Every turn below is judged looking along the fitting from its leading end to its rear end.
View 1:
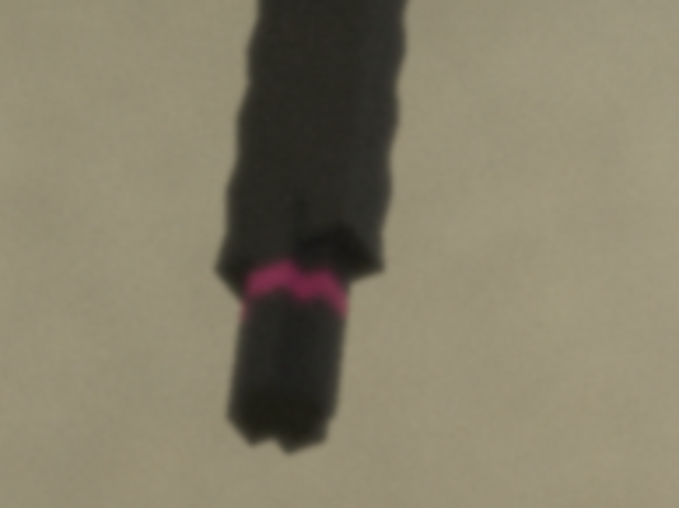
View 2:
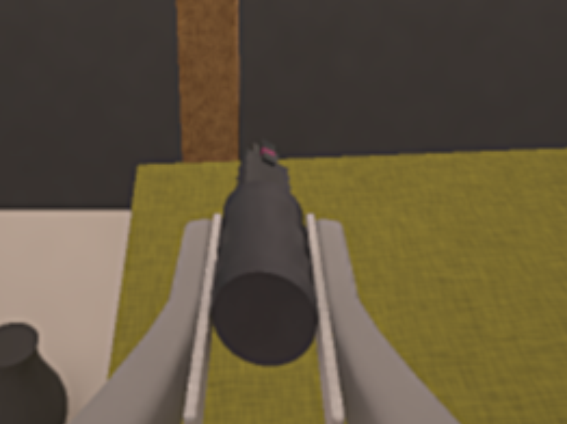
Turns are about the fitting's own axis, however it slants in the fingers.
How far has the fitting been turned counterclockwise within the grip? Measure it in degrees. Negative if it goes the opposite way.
26
